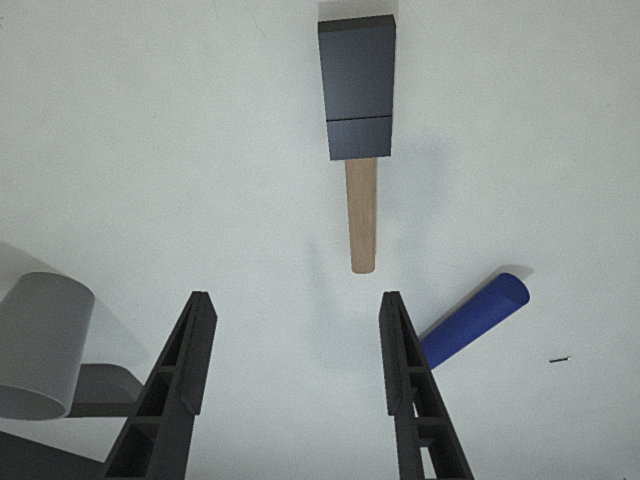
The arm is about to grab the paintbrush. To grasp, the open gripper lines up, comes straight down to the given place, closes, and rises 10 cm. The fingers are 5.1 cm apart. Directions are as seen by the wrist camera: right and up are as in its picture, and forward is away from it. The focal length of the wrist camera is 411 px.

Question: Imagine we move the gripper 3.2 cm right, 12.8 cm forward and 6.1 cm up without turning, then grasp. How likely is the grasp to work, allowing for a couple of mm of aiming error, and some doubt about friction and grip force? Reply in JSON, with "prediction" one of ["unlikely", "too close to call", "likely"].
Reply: {"prediction": "likely"}

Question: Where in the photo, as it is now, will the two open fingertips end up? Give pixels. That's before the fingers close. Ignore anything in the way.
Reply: (318, 172) and (401, 172)

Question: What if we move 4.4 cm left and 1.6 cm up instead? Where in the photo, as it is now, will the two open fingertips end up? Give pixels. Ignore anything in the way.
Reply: (69, 251) and (236, 251)

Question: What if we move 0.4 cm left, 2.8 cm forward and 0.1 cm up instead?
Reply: (222, 290) and (359, 290)

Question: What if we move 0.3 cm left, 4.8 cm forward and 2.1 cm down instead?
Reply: (235, 336) and (355, 336)

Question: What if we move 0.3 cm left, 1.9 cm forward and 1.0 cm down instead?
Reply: (219, 323) and (364, 323)

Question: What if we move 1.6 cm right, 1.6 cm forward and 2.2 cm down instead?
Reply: (272, 361) and (419, 361)

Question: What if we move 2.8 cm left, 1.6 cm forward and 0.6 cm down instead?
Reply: (144, 313) and (291, 313)

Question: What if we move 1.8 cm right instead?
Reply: (271, 304) and (439, 304)
